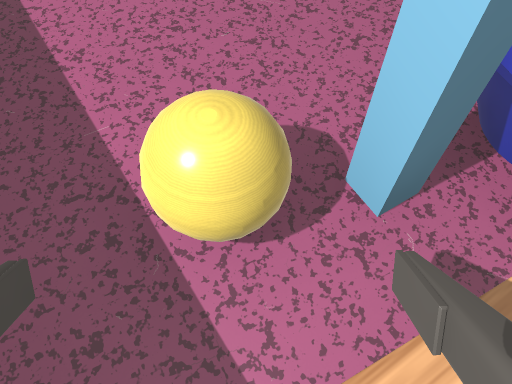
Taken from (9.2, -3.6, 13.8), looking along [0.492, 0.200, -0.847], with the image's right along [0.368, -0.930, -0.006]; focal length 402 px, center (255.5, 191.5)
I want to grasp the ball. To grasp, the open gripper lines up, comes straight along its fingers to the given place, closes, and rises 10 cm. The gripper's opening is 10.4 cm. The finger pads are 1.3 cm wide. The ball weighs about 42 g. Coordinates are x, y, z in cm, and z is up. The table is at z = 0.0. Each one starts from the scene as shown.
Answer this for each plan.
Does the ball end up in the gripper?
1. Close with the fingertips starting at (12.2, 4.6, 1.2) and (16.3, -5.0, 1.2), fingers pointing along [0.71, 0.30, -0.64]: No.
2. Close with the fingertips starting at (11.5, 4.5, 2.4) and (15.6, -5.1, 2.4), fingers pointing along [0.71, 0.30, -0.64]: No.
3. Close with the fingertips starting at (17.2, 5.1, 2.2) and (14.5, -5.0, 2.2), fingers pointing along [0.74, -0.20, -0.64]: Yes.
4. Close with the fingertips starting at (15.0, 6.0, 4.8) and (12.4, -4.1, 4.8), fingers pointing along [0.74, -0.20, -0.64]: No.
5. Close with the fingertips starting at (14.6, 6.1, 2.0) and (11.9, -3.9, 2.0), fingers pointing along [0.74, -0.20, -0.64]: No.
